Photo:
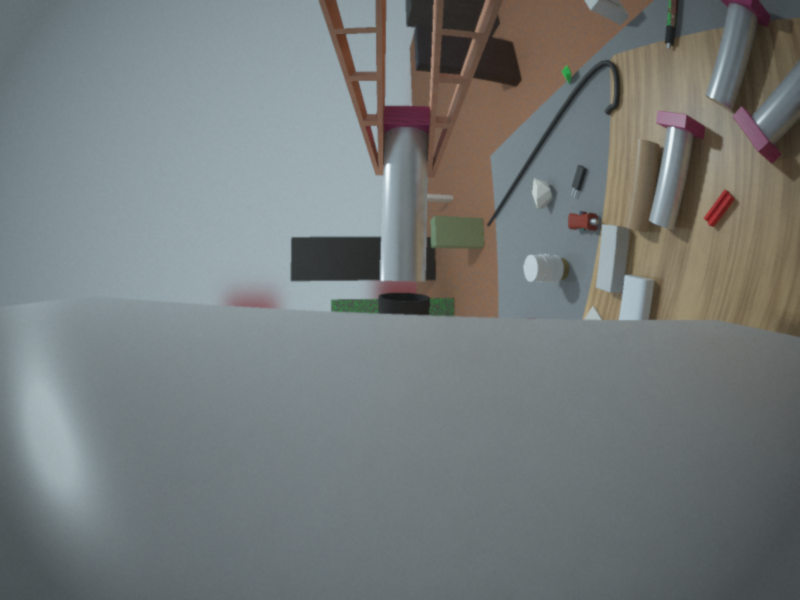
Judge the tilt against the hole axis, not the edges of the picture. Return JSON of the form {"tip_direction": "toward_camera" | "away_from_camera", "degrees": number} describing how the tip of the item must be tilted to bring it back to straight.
{"tip_direction": "away_from_camera", "degrees": 7}
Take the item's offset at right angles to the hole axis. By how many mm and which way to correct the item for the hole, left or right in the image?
1 mm right
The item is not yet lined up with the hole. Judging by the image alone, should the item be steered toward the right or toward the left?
Toward the right
